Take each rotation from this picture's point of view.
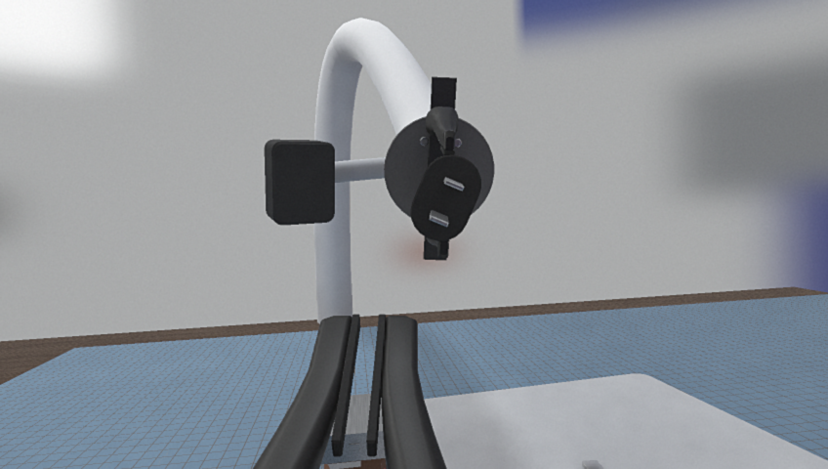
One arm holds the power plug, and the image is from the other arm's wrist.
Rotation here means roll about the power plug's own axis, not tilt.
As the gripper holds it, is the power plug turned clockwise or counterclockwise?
clockwise
